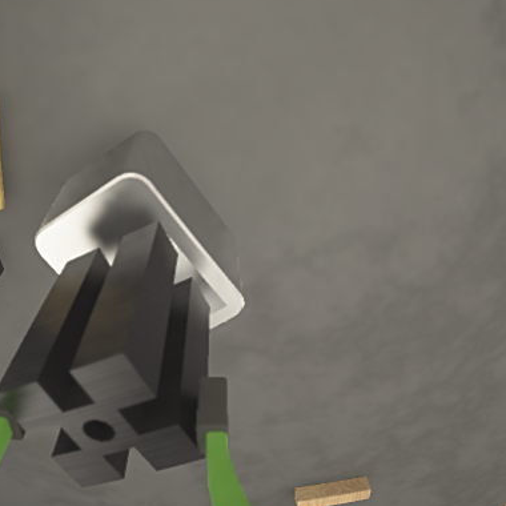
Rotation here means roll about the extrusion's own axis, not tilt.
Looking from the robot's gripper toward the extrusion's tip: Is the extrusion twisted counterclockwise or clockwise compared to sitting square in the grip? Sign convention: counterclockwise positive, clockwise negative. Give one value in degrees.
25.5

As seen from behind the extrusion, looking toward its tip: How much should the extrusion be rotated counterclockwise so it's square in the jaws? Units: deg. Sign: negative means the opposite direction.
-25.5

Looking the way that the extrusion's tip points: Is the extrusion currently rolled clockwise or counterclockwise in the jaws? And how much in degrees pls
25.5° counterclockwise
